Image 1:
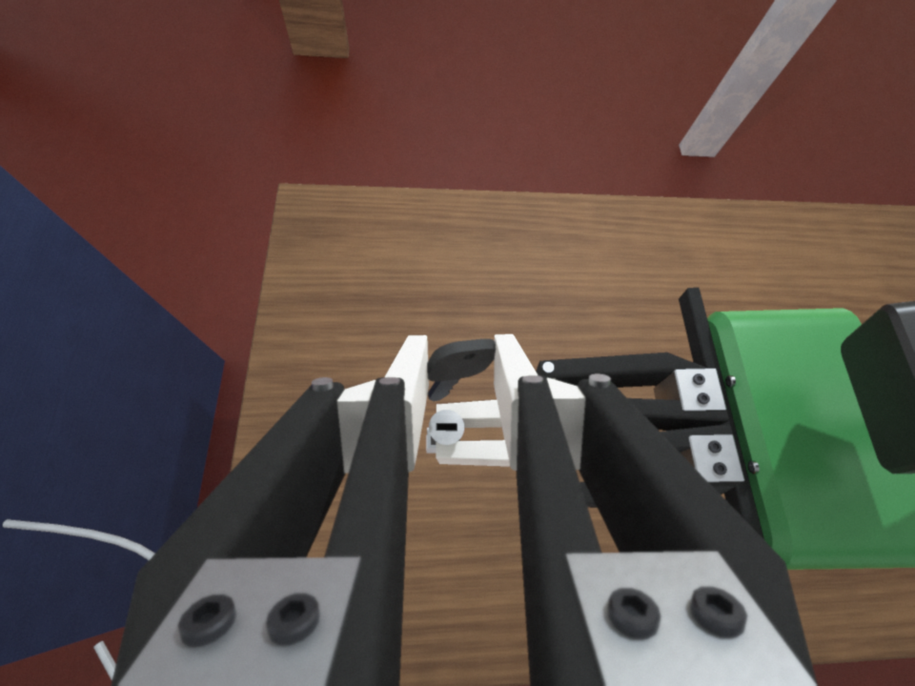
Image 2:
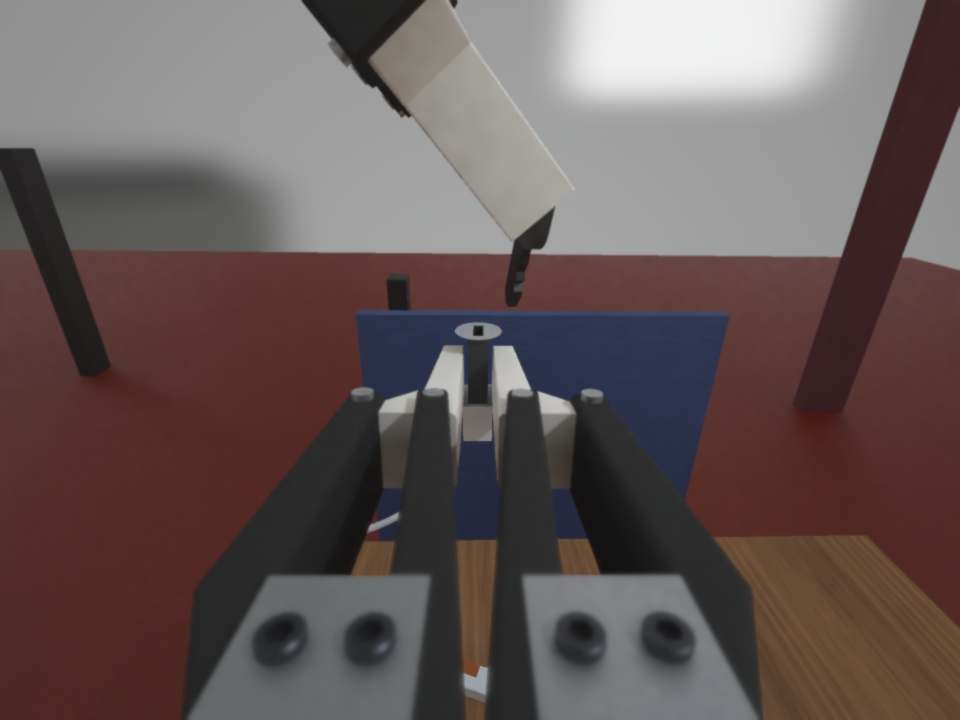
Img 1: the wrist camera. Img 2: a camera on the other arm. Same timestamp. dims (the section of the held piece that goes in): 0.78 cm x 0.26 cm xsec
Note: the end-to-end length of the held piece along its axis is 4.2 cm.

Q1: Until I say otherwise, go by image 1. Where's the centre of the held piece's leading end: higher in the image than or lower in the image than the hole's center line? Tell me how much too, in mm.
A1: Higher, 9.6 mm
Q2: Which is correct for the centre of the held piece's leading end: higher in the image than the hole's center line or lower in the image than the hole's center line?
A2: Higher
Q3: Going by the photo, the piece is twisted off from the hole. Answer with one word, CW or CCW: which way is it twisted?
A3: CCW
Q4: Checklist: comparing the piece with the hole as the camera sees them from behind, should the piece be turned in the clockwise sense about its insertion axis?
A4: Yes
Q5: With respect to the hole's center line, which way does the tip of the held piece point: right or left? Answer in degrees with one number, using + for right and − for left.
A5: -12.9
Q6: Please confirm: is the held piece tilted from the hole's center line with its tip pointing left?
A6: Yes
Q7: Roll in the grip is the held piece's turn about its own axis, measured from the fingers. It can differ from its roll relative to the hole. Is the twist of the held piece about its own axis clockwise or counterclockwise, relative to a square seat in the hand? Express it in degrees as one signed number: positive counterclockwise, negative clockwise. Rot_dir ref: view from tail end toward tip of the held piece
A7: 16.3
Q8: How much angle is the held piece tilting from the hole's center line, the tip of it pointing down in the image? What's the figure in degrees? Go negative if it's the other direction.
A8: 7.1
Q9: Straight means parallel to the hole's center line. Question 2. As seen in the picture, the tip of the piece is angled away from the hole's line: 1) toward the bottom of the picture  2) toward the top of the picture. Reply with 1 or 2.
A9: 1
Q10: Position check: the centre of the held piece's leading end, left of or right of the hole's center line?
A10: Left
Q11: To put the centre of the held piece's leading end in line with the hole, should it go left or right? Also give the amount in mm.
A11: Right, 4.7 mm
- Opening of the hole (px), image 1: [446, 426]
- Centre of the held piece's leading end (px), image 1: [435, 397]
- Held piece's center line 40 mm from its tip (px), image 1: [469, 348]
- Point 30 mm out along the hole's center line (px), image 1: [452, 407]
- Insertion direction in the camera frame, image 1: [-0.10, 0.40, 0.91]
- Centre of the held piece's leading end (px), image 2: [510, 304]
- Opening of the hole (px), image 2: [478, 330]
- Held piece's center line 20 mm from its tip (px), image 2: [523, 242]
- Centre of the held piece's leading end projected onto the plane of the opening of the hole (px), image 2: [510, 325]
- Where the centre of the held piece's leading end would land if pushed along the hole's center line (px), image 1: [435, 402]
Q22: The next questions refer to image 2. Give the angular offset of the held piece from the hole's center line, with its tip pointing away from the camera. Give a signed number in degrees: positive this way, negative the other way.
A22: 12.8
